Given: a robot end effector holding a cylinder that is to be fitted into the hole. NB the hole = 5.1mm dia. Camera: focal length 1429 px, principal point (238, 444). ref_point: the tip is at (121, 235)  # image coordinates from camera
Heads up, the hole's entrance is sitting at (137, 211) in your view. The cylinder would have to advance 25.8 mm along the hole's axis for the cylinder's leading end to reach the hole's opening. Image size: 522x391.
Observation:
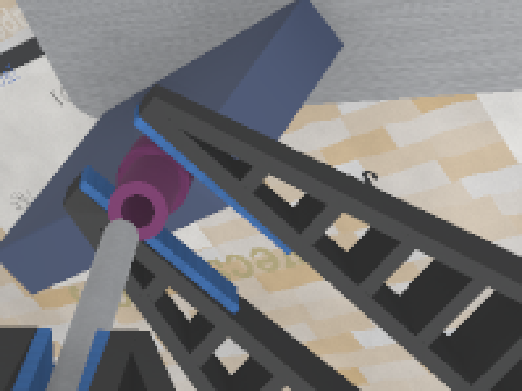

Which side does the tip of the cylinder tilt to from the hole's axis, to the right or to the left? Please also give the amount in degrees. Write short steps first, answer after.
Tip at (121, 235)
30 mm back along its center line: (90, 328)
If it were straight, that would be at (88, 297)
The difference has a component of 0.4 px to the right
At about 8.68 px/mm, that's 0.4 / 8.68 = 0.0 mm
Its tail end leans asin(0.0 / 30) = 0° that way
Answer: 0 degrees

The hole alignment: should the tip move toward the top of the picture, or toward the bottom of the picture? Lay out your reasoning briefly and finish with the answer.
Tip at (121, 235), hole at (137, 211)
Gap along the axis ≈ 25.8 mm
Pushed straight in, it lands at (143, 194)
Its miss has a component of 17.2 px toward the top of the picture
Scale that way ≈ 6.59 px/mm
Offset = 17.2 / 6.59 = 2.6 mm
Answer: Down

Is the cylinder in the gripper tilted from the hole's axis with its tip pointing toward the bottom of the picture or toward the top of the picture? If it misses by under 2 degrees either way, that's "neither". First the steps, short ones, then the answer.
Tip at (121, 235)
30 mm back along its center line: (90, 328)
If it were straight, that would be at (88, 297)
The difference has a component of 31.8 px toward the bottom of the picture
At about 8.41 px/mm, that's 31.8 / 8.41 = 3.8 mm
Its tail end leans asin(3.8 / 30) = 7° that way, so its tip points toward the top of the picture
Answer: Up
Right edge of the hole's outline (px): (154, 211)
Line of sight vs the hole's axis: 14 degrees
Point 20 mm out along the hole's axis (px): (120, 243)
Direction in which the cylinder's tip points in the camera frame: [0.05, -0.49, 0.87]
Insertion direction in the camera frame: [0.05, -0.37, 0.93]
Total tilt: 7 degrees
